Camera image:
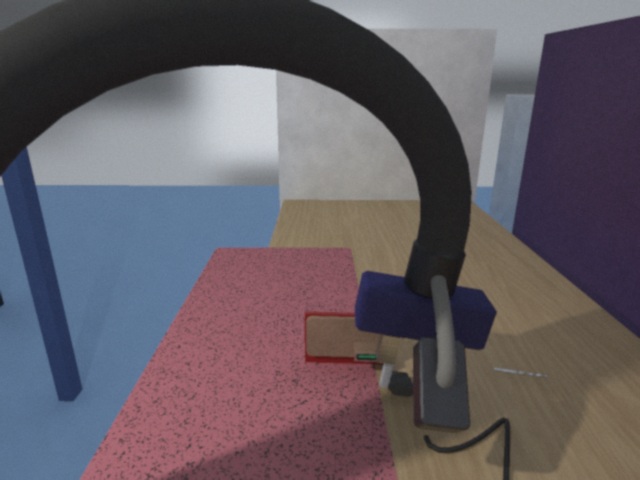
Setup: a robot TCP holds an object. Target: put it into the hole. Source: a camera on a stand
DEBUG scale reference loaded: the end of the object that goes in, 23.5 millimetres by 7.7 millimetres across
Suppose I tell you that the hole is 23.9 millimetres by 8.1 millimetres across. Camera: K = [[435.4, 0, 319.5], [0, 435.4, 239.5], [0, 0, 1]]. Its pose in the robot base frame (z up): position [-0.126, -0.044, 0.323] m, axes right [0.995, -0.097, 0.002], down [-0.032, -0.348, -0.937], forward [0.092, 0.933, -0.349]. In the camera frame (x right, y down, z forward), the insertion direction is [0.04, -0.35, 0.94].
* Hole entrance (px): [366, 357]
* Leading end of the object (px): [397, 373]
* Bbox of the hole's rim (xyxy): [356, 353, 377, 360]
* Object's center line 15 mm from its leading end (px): [399, 382]
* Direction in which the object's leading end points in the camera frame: [0.00, -0.35, 0.94]
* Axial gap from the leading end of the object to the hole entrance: 2 mm
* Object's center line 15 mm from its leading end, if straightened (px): [399, 382]
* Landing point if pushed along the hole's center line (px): [397, 373]
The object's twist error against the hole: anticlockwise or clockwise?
The twist error is clockwise.
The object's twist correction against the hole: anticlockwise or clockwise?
The twist correction is anticlockwise.
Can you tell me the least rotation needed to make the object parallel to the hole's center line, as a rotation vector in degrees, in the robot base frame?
[0, 0, -3]
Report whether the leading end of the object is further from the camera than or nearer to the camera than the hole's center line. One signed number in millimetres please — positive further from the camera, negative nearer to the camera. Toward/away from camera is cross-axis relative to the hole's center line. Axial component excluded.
26
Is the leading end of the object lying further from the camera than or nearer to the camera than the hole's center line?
Further
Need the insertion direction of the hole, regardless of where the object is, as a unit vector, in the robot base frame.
[0.14, 0.99, 0.00]
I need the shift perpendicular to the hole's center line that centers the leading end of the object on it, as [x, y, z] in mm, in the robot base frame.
[-35.1, 4.9, 20.2]
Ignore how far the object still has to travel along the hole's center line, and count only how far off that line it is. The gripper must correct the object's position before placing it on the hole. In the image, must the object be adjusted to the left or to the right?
To the left
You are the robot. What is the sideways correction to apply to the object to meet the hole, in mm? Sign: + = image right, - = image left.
-31 mm
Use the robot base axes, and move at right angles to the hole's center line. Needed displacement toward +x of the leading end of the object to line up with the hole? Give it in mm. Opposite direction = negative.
-35
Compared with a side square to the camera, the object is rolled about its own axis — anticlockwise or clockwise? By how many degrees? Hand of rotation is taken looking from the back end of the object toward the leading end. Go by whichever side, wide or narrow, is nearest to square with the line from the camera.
Clockwise, 25.1 degrees
